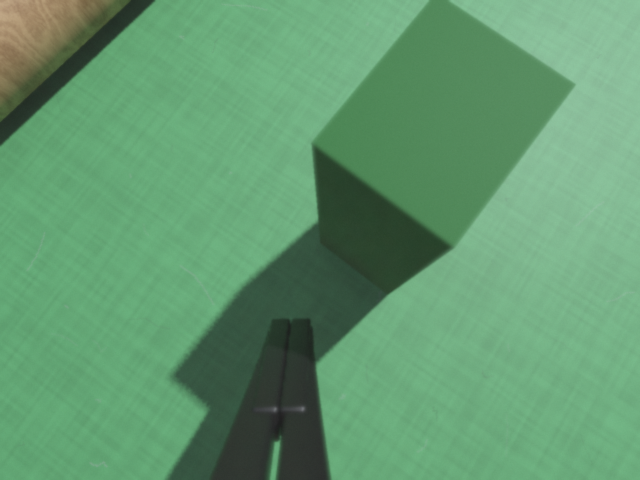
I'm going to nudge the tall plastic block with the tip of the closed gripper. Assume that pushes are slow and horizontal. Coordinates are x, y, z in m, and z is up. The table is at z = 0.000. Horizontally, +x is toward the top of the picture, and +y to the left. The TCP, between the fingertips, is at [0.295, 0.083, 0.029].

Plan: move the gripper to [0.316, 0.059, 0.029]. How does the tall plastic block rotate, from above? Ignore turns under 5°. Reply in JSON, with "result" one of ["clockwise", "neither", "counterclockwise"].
{"result": "counterclockwise"}
